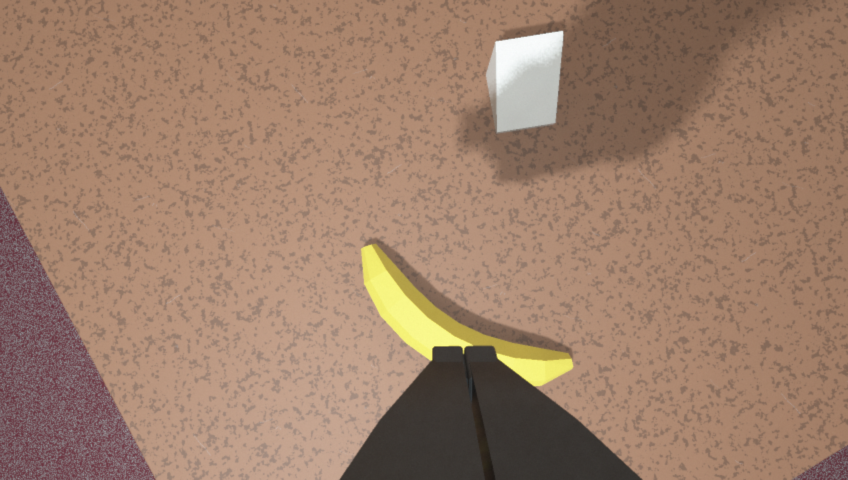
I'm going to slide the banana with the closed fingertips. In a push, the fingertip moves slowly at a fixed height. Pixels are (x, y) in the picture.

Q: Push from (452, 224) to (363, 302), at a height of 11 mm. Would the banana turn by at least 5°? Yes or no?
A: Yes
